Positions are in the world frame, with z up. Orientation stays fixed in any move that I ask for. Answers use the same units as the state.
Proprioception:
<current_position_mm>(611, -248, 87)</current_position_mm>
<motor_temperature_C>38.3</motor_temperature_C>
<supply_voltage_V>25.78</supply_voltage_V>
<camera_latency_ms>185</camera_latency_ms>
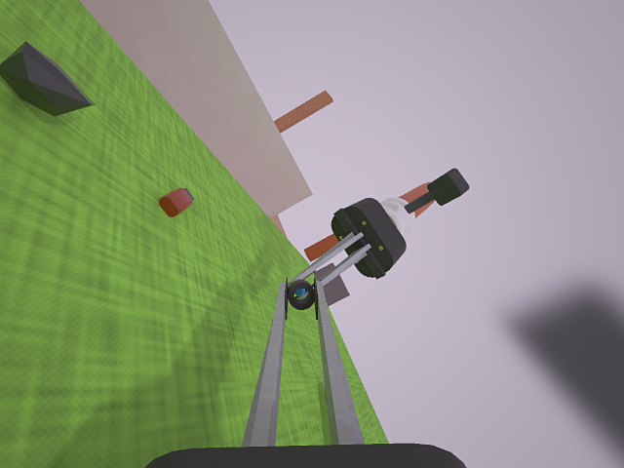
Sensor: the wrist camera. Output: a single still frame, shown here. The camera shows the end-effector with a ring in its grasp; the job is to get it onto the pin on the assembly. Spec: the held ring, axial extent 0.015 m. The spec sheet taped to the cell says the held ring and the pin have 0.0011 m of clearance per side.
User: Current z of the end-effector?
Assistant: 87 mm
